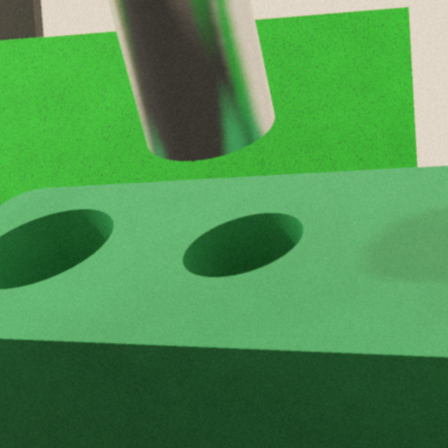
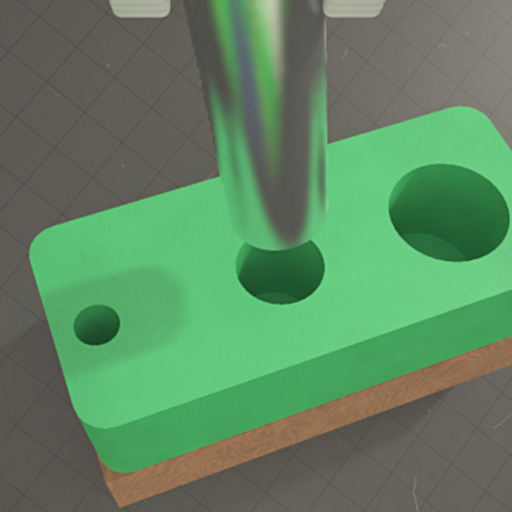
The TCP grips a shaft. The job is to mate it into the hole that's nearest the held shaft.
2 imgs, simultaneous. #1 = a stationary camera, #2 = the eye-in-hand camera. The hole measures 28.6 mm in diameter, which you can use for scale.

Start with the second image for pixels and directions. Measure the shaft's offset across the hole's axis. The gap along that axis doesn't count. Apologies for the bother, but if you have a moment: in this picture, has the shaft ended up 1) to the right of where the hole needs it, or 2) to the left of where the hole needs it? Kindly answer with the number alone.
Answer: 2
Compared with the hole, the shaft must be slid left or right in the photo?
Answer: Right
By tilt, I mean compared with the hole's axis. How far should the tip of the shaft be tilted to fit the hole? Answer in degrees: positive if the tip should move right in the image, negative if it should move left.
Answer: -6.7°
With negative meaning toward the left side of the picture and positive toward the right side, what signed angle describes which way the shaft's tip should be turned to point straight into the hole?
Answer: -6.7°
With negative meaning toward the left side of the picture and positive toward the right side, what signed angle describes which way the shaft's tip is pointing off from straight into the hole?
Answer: +6.7°
